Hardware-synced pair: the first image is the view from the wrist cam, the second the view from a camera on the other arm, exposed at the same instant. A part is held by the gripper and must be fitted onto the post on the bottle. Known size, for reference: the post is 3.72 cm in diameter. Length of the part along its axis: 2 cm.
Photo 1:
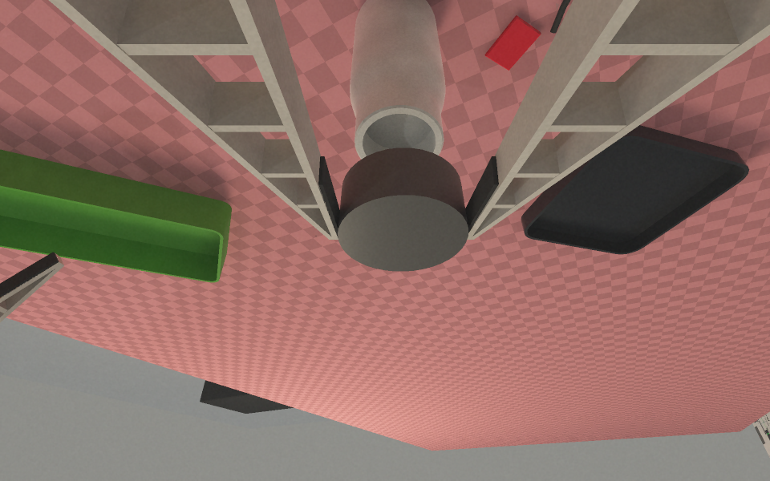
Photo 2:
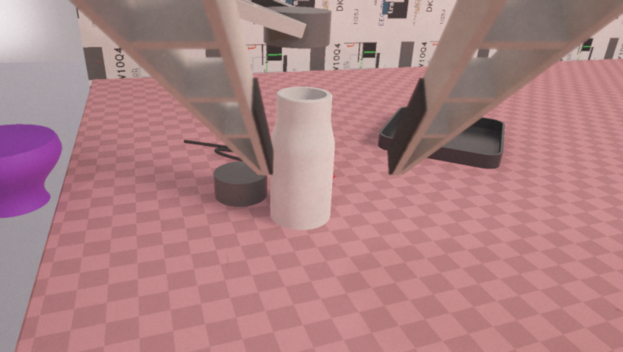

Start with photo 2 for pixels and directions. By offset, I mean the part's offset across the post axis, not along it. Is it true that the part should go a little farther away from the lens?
No
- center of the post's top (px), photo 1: (399, 144)
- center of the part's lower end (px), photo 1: (401, 192)
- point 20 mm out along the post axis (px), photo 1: (400, 179)
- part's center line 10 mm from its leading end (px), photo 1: (402, 214)
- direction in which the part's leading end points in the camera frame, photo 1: [0.00, -0.82, 0.58]
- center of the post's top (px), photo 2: (304, 93)
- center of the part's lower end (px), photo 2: (296, 42)
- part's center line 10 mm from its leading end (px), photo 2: (297, 26)
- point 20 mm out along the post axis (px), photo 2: (305, 63)
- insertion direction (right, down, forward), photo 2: [-0.04, 0.90, 0.43]
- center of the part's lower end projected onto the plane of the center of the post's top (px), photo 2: (295, 92)
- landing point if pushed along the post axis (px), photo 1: (399, 132)
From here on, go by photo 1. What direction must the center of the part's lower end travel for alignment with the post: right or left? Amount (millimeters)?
left, 0.3 mm
